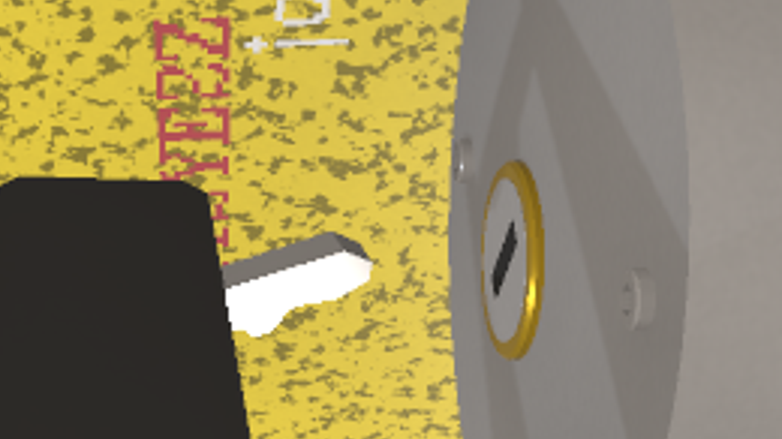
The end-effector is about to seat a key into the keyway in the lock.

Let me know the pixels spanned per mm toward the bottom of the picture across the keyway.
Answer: 11.4

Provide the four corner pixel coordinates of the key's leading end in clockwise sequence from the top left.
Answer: (359, 242), (372, 262), (369, 280), (356, 260)

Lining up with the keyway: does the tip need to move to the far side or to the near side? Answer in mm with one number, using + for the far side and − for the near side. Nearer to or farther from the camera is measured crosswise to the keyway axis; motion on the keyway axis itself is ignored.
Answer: -0.2

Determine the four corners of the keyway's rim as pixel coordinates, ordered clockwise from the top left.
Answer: (512, 216), (518, 243), (495, 302), (491, 276)

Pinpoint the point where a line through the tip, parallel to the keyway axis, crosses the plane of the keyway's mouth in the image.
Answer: (503, 260)

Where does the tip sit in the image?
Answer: (364, 261)

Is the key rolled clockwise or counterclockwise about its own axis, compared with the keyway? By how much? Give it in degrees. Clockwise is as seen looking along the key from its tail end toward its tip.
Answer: Counterclockwise, 3°

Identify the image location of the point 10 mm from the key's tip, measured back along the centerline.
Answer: (258, 296)

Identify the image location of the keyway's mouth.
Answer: (504, 260)

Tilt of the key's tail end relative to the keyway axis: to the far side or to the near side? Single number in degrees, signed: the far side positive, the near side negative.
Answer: -12

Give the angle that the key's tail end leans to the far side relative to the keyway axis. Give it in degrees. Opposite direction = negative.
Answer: -12

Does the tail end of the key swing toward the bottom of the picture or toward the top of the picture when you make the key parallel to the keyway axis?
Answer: Up

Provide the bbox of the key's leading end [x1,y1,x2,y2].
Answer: [356, 242, 372, 280]
